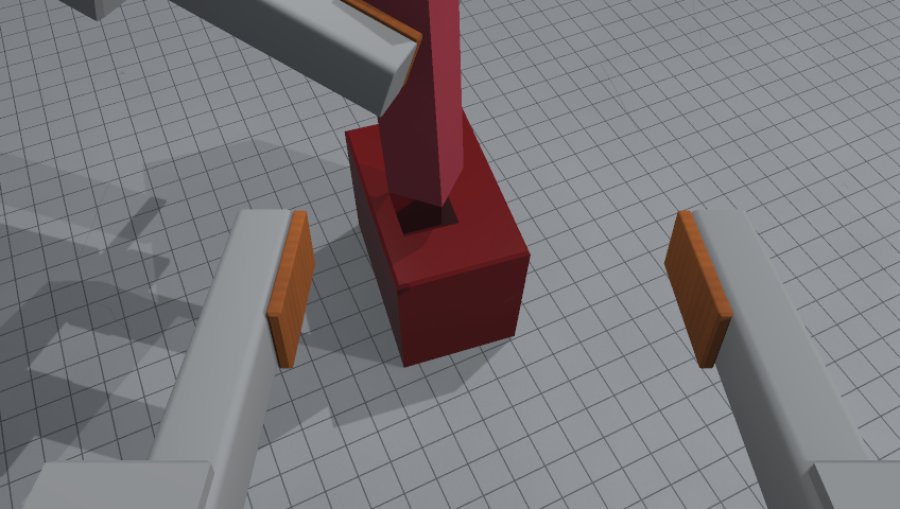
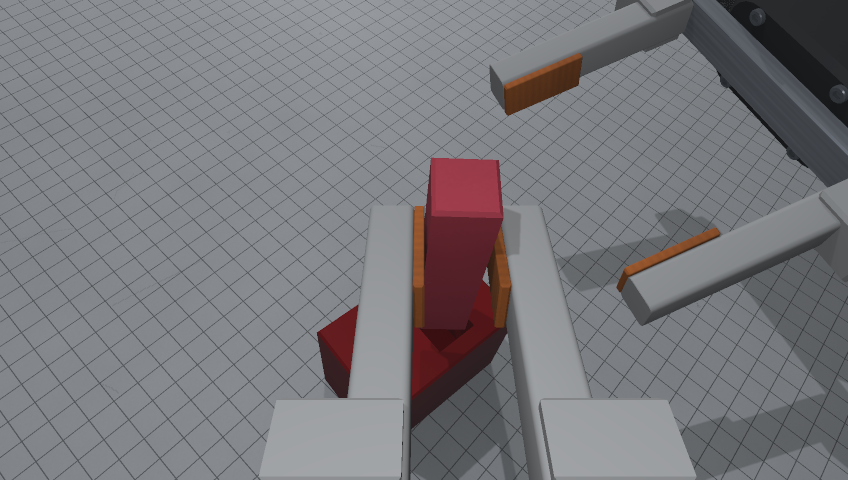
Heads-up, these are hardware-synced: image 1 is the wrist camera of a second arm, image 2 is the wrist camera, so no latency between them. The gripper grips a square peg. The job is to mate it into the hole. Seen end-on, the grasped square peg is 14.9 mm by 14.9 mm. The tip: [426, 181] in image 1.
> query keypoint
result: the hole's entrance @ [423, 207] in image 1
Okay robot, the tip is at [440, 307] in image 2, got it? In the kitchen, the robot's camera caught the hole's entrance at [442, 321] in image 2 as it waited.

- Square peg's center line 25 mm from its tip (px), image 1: [420, 108]
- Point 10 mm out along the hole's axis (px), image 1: [422, 184]
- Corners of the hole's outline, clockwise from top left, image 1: [388, 193], [441, 180], [459, 222], [404, 236]
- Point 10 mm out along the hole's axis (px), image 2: [445, 308]
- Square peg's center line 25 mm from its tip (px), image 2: [447, 274]
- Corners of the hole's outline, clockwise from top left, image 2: [410, 317], [444, 292], [474, 325], [439, 352]
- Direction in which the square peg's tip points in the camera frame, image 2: [-0.05, 0.48, 0.87]
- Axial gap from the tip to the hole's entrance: 9.6 mm
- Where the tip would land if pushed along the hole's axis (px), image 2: [437, 320]
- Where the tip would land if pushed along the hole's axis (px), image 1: [427, 204]
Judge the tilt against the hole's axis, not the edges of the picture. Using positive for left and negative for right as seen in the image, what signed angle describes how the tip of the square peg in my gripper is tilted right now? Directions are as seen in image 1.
-3°
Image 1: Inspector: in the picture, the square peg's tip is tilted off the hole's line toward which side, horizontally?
Right
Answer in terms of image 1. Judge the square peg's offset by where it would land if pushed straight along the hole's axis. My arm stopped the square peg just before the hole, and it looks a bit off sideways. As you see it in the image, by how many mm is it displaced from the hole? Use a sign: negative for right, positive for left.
-1.0 mm
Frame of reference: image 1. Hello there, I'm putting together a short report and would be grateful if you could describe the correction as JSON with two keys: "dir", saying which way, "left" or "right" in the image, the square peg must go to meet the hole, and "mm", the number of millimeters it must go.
{"dir": "left", "mm": 1.0}
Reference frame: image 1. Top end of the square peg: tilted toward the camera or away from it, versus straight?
Away
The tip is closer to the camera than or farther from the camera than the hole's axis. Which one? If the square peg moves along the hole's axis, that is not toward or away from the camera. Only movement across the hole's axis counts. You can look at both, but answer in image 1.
Farther
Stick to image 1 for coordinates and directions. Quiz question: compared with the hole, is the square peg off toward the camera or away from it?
Away from it
